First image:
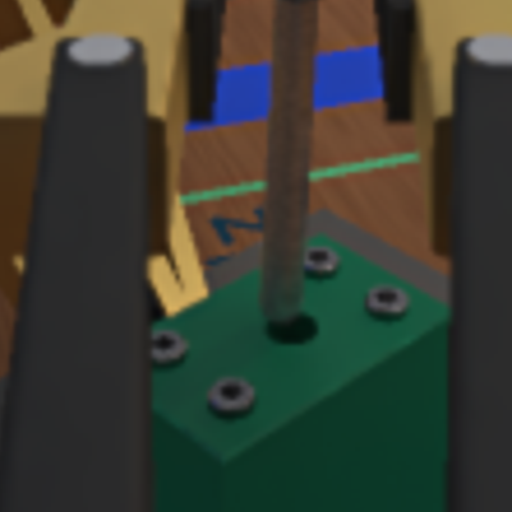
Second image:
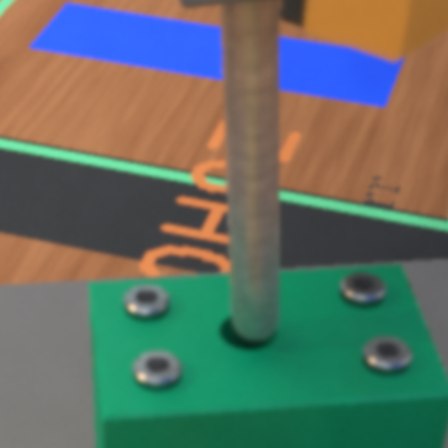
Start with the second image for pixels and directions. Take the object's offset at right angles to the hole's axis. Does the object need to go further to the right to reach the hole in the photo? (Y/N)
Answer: N
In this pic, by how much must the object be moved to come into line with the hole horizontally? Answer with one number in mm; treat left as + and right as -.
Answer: +0.8 mm
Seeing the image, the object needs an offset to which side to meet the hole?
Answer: The left
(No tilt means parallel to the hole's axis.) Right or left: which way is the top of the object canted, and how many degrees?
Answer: Left, 4 degrees
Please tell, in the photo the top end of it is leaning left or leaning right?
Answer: left
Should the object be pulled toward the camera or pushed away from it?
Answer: pushed
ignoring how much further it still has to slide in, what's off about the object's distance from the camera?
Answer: it's too close
